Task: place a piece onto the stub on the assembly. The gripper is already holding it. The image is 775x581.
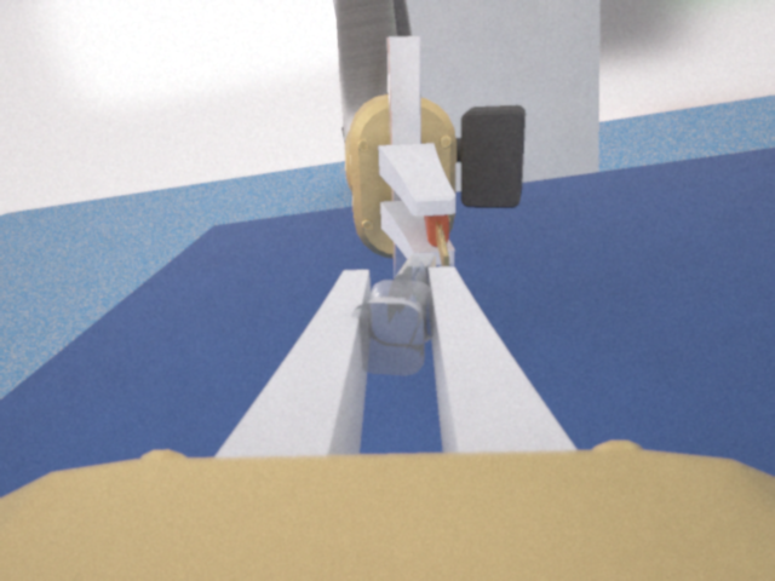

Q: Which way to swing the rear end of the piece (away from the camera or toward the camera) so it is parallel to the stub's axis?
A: away

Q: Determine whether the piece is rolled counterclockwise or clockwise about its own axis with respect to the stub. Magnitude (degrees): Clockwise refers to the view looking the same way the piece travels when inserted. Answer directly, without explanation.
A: 1° counterclockwise

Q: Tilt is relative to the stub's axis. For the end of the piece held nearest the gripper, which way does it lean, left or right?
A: left

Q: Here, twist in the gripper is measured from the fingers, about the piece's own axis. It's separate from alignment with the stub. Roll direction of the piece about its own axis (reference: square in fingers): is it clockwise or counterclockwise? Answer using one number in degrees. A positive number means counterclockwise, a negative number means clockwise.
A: -1
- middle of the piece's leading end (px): (424, 273)
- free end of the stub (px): (446, 267)
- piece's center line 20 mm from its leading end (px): (409, 299)
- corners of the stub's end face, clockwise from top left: (443, 255), (449, 255), (449, 278), (443, 278)
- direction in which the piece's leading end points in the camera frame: [0.22, -0.29, 0.93]
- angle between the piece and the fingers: 12°
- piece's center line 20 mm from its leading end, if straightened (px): (428, 309)
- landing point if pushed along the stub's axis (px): (423, 270)
